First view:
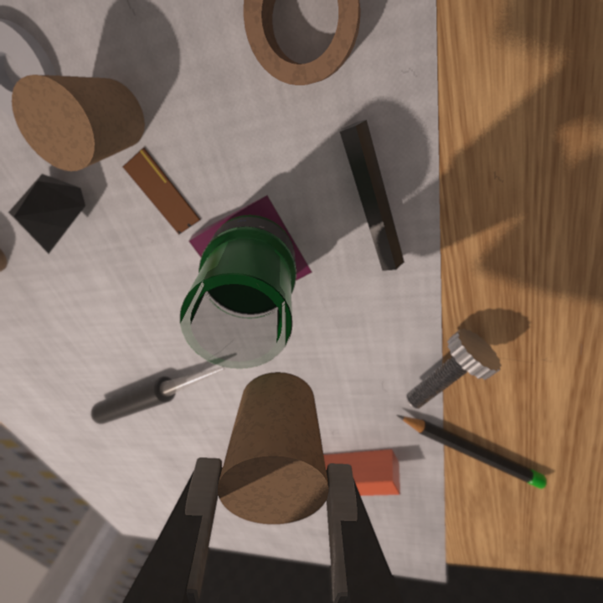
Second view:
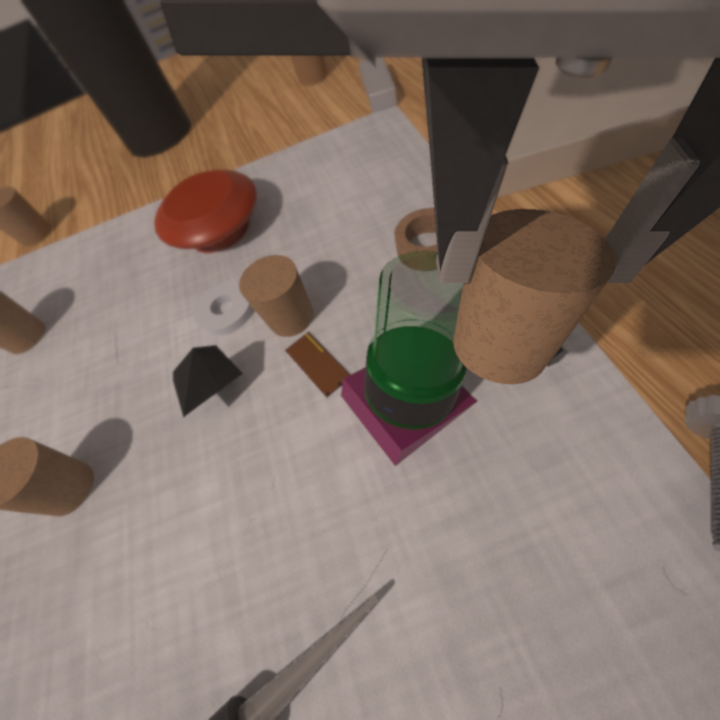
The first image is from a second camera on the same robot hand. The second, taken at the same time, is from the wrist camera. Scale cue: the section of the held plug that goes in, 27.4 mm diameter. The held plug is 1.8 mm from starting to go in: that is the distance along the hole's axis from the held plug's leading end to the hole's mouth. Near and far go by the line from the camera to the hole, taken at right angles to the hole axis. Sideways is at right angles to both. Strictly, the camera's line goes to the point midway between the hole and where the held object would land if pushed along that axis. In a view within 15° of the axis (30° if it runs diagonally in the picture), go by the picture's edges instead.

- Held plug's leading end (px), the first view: (278, 400)
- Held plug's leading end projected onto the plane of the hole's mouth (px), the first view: (278, 396)
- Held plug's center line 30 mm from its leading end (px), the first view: (273, 482)
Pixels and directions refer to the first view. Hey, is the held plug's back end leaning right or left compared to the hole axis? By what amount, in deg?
Left, 1°
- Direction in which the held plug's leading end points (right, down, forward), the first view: [-0.02, -0.46, 0.89]
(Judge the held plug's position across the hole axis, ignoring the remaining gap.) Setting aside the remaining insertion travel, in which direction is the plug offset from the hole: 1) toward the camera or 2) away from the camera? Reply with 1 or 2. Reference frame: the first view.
2
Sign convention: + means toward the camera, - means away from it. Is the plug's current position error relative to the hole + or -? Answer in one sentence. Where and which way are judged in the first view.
The error is -.
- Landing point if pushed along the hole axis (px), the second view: (498, 350)
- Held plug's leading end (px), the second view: (499, 346)
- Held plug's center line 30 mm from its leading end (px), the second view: (537, 257)
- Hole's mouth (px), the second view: (432, 282)
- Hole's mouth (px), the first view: (236, 325)
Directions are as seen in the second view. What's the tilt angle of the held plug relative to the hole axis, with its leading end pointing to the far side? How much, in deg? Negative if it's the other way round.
1
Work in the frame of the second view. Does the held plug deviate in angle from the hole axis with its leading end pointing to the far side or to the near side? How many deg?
Far side, 1°
